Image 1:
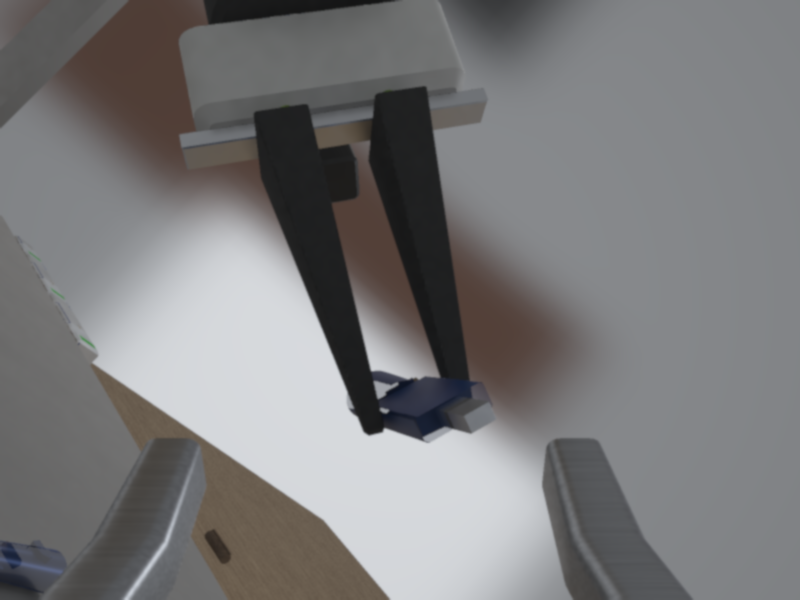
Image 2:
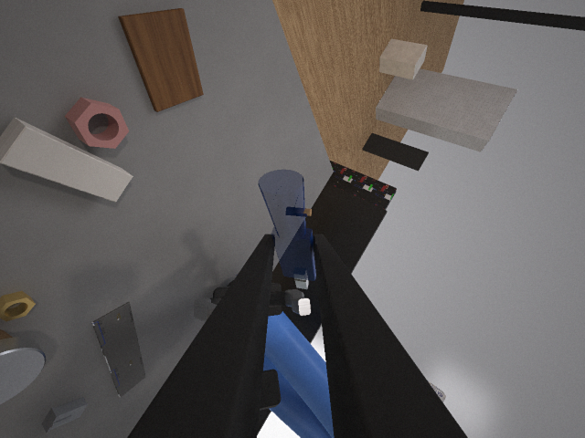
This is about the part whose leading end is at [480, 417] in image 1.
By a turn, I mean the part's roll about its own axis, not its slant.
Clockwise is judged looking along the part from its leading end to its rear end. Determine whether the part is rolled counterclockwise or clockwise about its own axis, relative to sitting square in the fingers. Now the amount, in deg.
14° counterclockwise
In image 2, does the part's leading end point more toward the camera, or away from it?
Away
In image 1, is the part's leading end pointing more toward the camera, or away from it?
Toward
